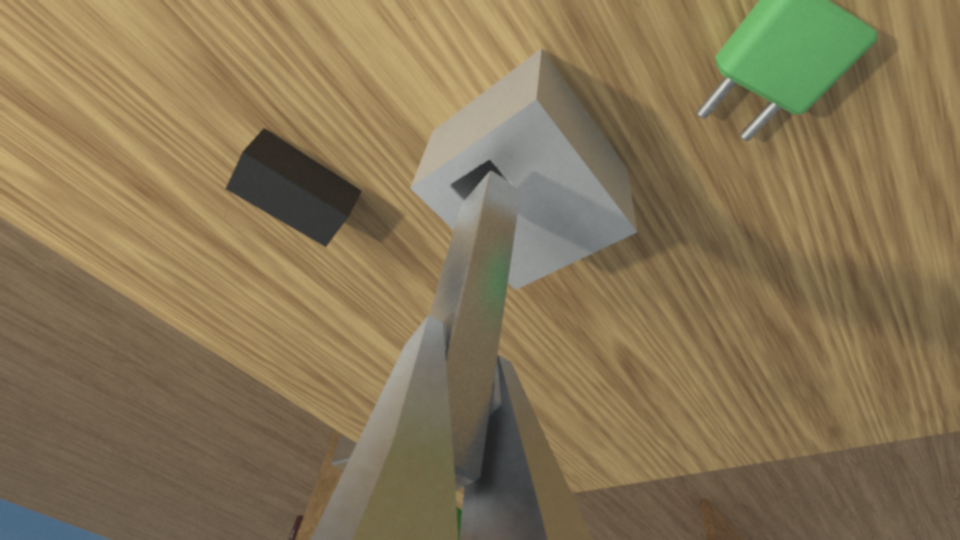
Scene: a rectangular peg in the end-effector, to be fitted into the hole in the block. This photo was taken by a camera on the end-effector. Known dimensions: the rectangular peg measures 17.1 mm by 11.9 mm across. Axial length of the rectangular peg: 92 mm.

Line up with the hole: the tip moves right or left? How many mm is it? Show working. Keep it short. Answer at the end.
Tip at [490, 197], hole at [481, 185]
Gap along the axis ≈ 11.0 mm
Pushed straight in, it lands at [494, 178]
Its miss has a component of 11.6 px right
Scale that way ≈ 2.98 px/mm
Offset = 11.6 / 2.98 = 3.9 mm
So: 3.9 mm left
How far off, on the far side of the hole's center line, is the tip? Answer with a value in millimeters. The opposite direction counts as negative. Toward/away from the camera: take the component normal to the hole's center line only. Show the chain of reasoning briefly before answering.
Tip at [490, 197], hole at [481, 185]
Gap along the axis ≈ 11.0 mm
Pushed straight in, it lands at [494, 178]
Its miss has a component of 10.3 px to the near side
Scale that way ≈ 2.49 px/mm
Offset = 10.3 / 2.49 = 4.1 mm
So: -4.1
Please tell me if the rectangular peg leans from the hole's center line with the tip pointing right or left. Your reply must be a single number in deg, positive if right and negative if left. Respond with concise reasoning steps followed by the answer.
Tip at [490, 197]
50 mm back along its center line: [465, 313]
If it were straight, that would be at [468, 315]
The difference has a component of 3.4 px left
At about 4.08 px/mm, that's 3.4 / 4.08 = 0.8 mm
Its rear end leans asin(0.8 / 50) = 1° that way, so its tip points right
So: 1
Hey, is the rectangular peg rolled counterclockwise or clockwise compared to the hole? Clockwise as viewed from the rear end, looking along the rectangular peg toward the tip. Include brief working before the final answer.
Across its tip, its midline runs from [477, 188] to [504, 206]
Matched to the hole, that would run from [480, 185] to [500, 208]
So it's rolled about 15° counterclockwise
So: counterclockwise
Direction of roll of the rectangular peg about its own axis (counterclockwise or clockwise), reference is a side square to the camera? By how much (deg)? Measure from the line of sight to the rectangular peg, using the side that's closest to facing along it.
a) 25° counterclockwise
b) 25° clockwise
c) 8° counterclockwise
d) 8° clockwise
b
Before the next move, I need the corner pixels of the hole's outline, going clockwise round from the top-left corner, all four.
[450, 185], [489, 159], [512, 185], [473, 209]
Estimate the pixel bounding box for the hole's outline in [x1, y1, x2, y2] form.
[450, 159, 512, 209]
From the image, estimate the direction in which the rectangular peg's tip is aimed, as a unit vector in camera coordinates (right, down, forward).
[0.14, -0.68, 0.72]
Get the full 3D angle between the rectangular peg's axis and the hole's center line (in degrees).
1
